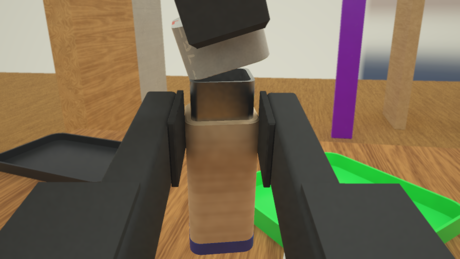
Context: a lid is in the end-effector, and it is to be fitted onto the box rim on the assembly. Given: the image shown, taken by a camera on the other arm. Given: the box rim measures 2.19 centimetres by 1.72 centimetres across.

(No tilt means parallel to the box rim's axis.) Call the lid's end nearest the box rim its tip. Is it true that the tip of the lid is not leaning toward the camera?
Yes
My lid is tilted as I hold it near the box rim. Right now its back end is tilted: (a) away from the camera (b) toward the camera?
b
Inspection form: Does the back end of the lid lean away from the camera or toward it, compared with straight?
The back end leans 2° toward the camera.
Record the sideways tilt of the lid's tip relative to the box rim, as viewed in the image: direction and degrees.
Right, 16°
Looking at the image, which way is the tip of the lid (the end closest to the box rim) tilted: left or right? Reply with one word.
right
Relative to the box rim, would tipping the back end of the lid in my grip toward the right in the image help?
Yes
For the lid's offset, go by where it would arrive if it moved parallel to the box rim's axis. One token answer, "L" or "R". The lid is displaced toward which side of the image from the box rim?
R
